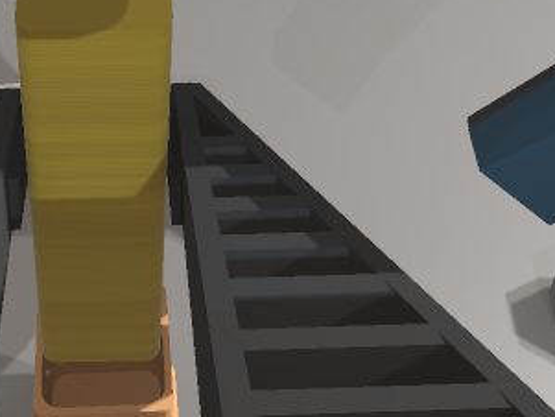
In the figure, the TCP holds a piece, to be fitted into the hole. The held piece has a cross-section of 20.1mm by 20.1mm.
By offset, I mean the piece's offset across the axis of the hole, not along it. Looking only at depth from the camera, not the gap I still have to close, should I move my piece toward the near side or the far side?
Toward the near side.
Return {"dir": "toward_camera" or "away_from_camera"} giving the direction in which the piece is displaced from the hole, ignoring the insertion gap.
{"dir": "away_from_camera"}
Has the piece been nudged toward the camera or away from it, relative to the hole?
Away from it
